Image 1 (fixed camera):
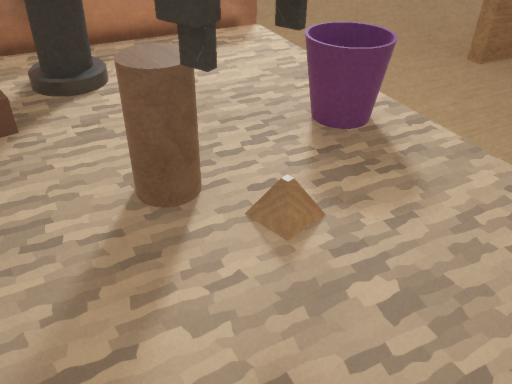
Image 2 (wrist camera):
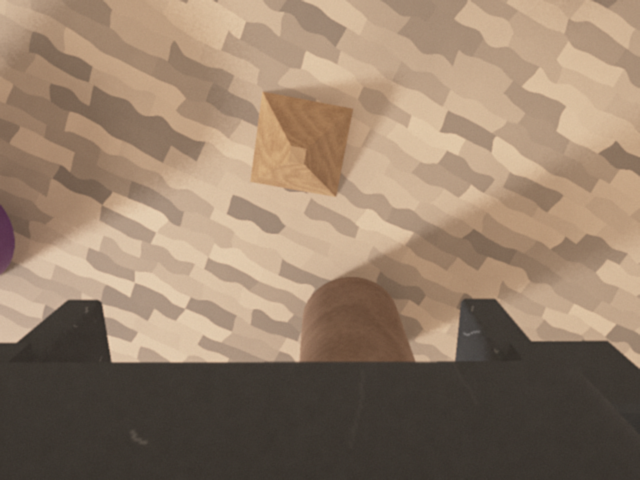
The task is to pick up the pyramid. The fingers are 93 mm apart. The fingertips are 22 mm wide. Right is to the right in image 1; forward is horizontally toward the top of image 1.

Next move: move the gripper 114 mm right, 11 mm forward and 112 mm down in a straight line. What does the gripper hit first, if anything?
Nothing
